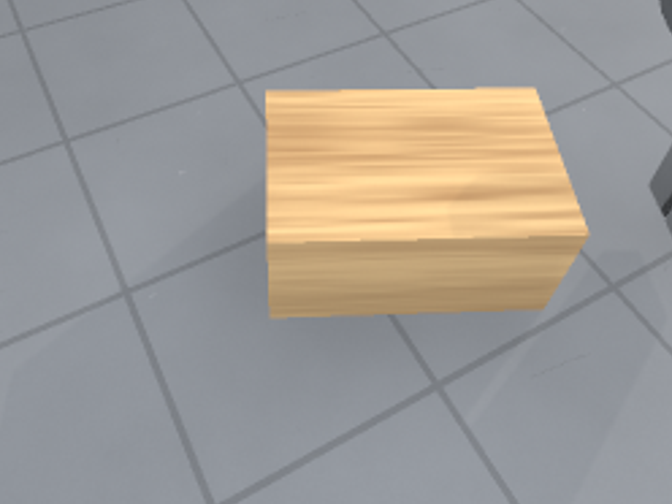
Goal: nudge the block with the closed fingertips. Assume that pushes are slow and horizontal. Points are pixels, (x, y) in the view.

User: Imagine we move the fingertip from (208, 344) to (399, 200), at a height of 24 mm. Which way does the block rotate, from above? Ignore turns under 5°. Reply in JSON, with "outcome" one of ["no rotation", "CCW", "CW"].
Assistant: {"outcome": "CW"}
